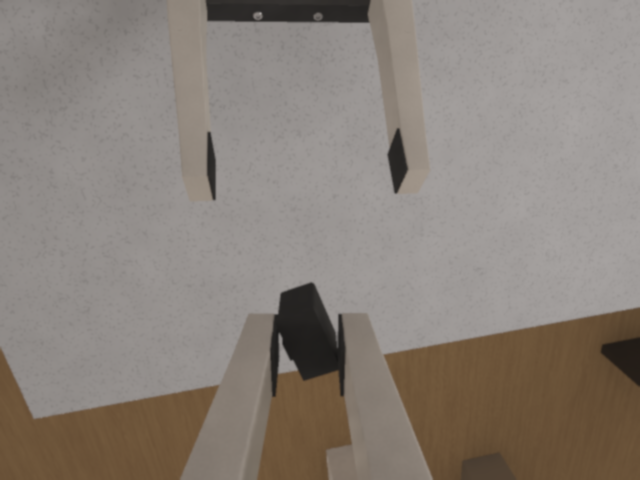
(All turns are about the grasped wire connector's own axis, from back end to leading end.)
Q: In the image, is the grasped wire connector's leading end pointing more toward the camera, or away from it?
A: away
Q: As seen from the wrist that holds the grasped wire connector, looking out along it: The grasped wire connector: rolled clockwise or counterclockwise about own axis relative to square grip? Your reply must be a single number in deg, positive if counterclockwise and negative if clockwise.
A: 21
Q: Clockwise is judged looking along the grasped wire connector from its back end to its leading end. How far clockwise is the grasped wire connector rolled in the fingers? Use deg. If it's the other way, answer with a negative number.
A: -21
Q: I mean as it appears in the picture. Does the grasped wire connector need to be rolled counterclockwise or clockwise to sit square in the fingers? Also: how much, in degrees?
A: clockwise, 21°
